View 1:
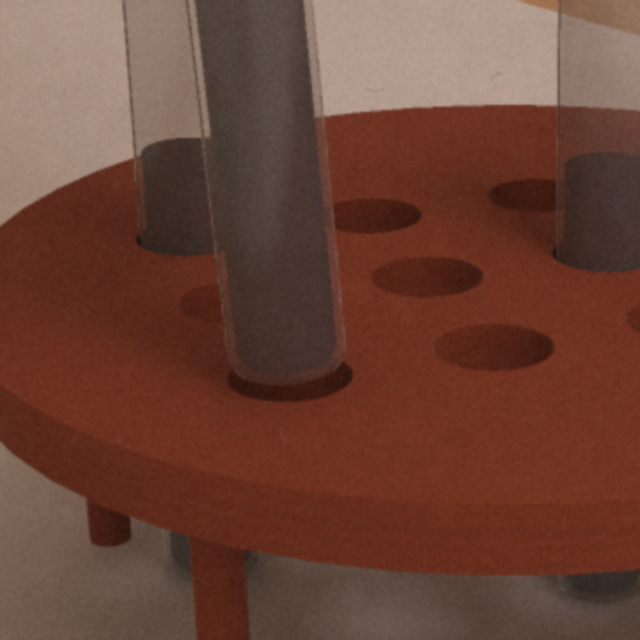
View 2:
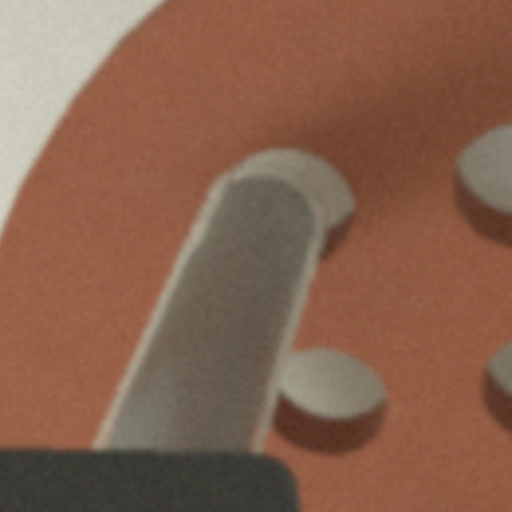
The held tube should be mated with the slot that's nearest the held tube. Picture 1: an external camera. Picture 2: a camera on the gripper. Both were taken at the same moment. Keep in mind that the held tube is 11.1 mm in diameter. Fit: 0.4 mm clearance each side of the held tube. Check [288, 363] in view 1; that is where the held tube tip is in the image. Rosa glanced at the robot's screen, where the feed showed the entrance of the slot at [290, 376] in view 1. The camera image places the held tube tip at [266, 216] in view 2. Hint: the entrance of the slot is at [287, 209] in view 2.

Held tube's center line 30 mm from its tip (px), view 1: [254, 51]
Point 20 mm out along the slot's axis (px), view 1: [280, 174]
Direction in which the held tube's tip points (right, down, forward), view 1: [0.05, 0.90, 0.44]
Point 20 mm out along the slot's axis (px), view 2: [251, 321]
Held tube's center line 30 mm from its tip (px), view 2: [205, 379]
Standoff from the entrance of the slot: 2 mm
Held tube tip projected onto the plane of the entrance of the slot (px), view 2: [269, 205]
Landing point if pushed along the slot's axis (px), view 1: [289, 383]
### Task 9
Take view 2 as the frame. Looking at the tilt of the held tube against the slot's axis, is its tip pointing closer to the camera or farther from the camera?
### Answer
Farther
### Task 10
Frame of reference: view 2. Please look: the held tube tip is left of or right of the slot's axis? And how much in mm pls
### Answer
Left, 2 mm
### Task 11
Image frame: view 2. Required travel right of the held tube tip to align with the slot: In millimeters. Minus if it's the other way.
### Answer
2
